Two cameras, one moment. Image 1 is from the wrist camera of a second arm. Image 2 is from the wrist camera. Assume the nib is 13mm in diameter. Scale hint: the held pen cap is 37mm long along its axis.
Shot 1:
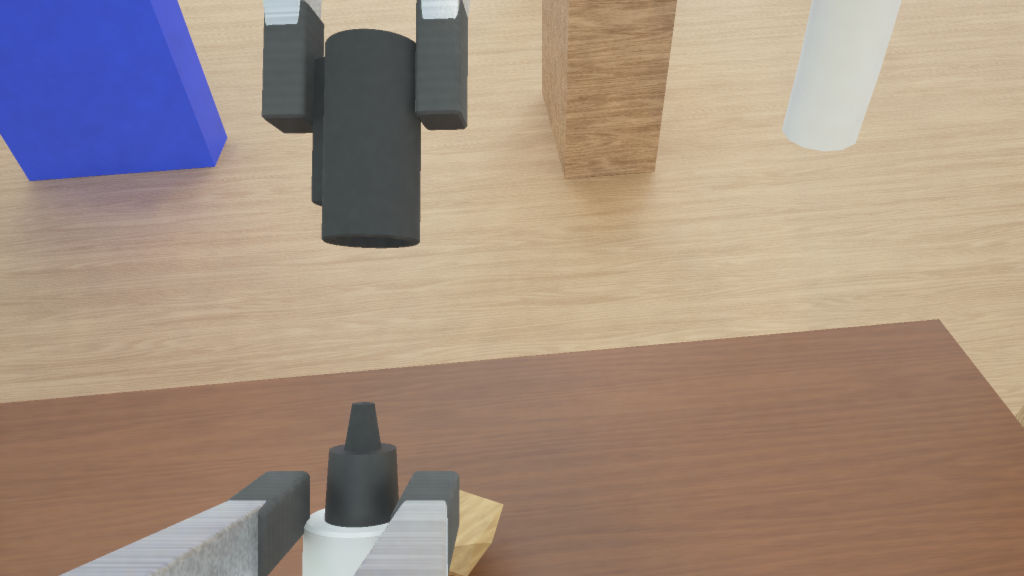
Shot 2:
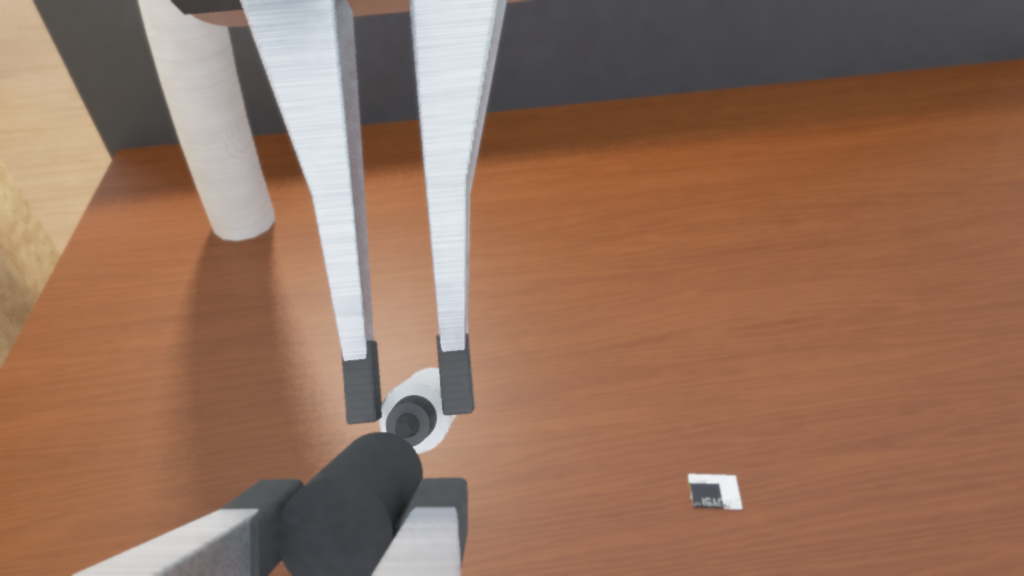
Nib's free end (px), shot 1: (363, 403)
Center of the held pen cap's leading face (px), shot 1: (371, 242)
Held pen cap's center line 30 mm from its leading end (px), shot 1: (373, 84)
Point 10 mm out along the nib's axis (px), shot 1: (363, 347)
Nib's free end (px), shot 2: (402, 430)
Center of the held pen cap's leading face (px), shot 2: (380, 474)
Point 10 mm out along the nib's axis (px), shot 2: (396, 438)
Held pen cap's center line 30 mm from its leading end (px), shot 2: (345, 521)
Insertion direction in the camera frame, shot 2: [0.00, 0.03, 1.00]
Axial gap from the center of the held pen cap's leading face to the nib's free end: 29.3 mm
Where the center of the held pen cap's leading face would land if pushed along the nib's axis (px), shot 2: (402, 446)
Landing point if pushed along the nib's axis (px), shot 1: (370, 400)
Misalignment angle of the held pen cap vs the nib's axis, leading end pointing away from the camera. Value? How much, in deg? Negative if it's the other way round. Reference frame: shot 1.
-1
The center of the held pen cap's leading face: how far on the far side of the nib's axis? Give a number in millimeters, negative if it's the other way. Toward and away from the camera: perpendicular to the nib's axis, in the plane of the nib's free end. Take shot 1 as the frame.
3.8
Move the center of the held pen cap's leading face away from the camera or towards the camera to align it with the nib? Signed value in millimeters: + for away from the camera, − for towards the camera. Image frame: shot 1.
-3.8
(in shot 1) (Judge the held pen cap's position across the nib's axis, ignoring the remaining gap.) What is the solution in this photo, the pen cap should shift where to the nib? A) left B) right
A
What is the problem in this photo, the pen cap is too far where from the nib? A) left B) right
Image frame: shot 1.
B
